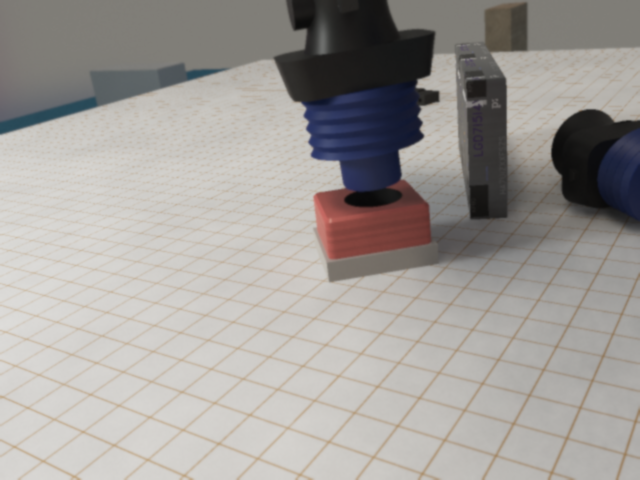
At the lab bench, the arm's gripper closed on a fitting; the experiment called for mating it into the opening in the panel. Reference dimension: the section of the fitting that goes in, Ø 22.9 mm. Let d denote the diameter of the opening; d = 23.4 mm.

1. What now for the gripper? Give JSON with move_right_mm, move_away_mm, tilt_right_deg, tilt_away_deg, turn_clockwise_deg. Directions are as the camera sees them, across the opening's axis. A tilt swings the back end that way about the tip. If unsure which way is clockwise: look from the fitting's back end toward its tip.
{"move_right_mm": -0.4, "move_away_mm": 5.5, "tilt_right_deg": 3, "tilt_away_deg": -1, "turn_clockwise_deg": 0}
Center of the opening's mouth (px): (373, 197)
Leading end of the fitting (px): (372, 181)
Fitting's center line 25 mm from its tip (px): (363, 117)
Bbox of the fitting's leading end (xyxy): [344, 172, 400, 191]
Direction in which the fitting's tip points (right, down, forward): [0.17, 0.92, 0.36]
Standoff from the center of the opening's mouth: 8.2 mm
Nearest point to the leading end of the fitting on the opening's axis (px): (371, 177)
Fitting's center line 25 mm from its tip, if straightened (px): (367, 117)
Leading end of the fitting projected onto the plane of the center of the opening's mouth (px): (374, 201)
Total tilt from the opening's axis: 3°
